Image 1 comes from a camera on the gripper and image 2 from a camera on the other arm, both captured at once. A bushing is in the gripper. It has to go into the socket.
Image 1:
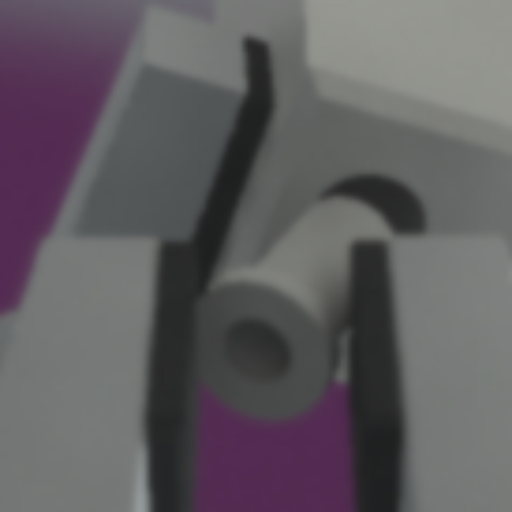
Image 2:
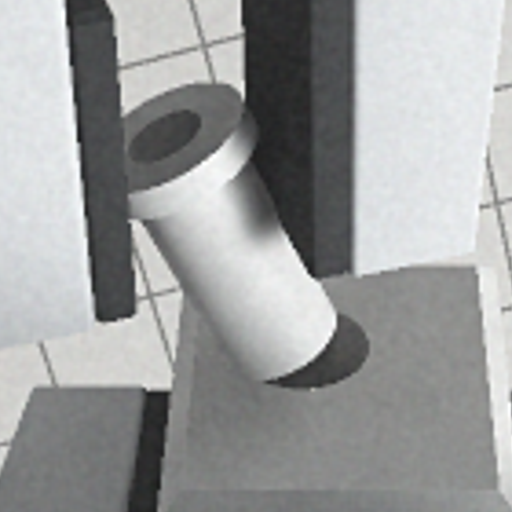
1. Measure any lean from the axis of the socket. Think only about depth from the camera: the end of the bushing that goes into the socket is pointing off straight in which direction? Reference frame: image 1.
Away from the camera

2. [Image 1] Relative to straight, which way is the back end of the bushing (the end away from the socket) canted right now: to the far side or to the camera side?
Camera side

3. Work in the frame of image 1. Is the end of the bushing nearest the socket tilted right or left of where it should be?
right

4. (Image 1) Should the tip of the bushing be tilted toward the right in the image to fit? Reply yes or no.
no

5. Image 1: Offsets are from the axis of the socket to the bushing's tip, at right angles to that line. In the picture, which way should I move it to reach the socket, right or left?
right

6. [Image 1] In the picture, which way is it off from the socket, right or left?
left

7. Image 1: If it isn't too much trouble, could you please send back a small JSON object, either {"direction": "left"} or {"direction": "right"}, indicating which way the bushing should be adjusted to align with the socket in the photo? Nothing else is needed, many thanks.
{"direction": "right"}
